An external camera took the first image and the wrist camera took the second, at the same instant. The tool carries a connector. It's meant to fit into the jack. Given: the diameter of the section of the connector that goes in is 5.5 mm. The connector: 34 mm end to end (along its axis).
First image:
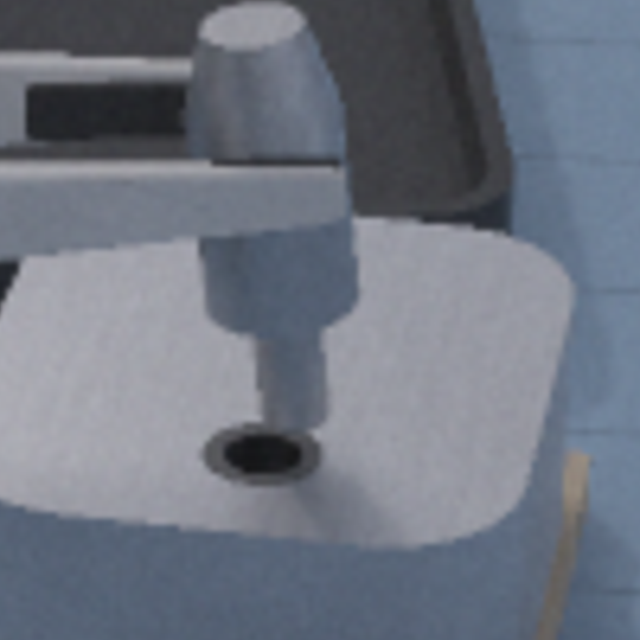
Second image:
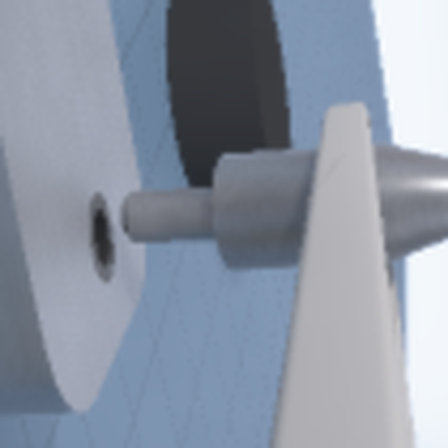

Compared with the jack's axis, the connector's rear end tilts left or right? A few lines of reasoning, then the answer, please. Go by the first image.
Leading end at (297, 423)
30 mm back along its center line: (258, 78)
If it were straight, that would be at (303, 79)
The difference has a component of 45.6 px left
At about 13.36 px/mm, that's 45.6 / 13.36 = 3.4 mm
Its rear end leans asin(3.4 / 30) = 7° that way, so its leading end points right
Final answer: left
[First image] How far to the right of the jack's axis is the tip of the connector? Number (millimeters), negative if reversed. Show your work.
Leading end at (297, 423), jack at (263, 454)
Gap along the axis ≈ 2.5 mm
Pushed straight in, it lands at (296, 450)
Its miss has a component of 33.3 px right
Scale that way ≈ 12.83 px/mm
Offset = 33.3 / 12.83 = 2.6 mm
Final answer: 2.6
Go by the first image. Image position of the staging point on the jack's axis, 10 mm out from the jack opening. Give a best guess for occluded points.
(264, 343)
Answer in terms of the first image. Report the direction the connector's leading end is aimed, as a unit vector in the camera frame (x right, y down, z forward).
[0.09, 0.87, 0.48]
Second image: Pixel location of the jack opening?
(101, 237)
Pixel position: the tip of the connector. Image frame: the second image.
(127, 217)
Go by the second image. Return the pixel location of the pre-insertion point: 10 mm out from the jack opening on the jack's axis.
(196, 229)
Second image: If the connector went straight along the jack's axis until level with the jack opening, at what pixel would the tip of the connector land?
(104, 219)
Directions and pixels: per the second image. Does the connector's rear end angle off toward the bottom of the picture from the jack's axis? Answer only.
yes
